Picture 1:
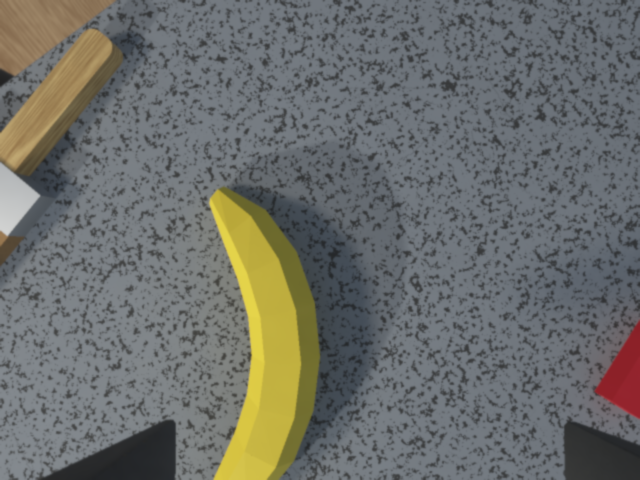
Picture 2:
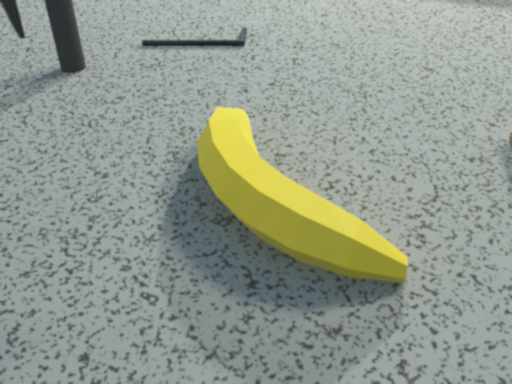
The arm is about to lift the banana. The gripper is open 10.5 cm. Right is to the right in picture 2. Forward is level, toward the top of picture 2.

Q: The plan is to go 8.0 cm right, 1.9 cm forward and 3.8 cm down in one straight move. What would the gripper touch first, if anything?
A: Nothing
